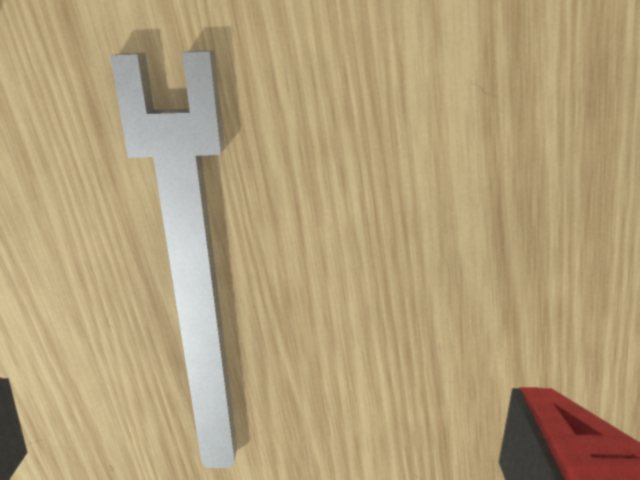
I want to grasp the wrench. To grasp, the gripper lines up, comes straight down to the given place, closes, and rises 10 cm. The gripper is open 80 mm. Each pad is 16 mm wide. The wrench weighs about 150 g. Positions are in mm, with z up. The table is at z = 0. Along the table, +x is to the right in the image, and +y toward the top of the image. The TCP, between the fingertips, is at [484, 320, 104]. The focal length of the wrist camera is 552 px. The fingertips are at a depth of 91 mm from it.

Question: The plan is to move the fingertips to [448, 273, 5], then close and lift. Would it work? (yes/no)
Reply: yes

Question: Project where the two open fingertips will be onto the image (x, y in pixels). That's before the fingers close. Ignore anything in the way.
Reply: [88, 331] and [307, 335]

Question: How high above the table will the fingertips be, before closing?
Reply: 5 mm

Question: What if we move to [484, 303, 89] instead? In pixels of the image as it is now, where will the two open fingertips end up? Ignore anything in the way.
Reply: [76, 430] and [471, 438]

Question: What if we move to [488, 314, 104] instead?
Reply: [50, 445] and [522, 454]

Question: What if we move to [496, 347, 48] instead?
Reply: [166, 166] and [500, 171]

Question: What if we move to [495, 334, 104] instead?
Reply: [68, 347] and [584, 357]
